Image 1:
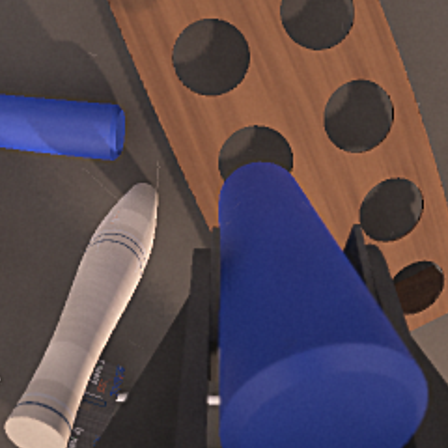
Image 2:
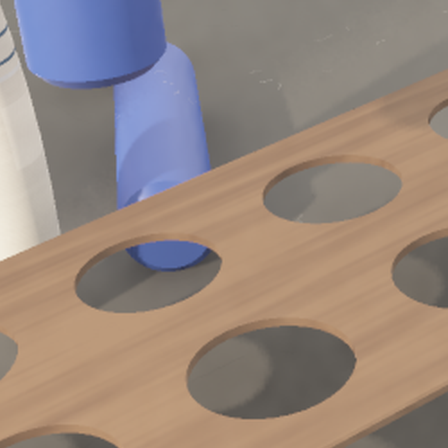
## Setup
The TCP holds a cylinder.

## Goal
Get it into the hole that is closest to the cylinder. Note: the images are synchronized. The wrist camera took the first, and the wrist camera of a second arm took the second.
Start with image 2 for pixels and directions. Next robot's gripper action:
Swing the cylinder's rear end 4° left, pivoting on its tip. Move the cylinder 2 mm to the near side. Then push it straight in.
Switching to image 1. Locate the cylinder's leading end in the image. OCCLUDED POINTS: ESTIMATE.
(259, 199)
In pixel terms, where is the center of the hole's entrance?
(255, 162)
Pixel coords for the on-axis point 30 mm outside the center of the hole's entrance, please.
(263, 190)
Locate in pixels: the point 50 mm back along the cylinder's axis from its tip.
(283, 279)
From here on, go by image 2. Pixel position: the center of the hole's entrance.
(147, 271)
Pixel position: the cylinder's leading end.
(98, 66)
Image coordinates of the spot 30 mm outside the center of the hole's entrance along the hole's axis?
(110, 112)
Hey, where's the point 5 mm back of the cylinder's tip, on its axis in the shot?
(93, 35)
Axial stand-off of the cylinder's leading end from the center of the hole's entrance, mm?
37 mm
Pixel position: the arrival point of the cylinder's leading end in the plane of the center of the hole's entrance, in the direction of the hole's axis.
(146, 266)
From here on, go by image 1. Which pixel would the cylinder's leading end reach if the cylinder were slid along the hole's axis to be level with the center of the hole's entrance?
(250, 162)
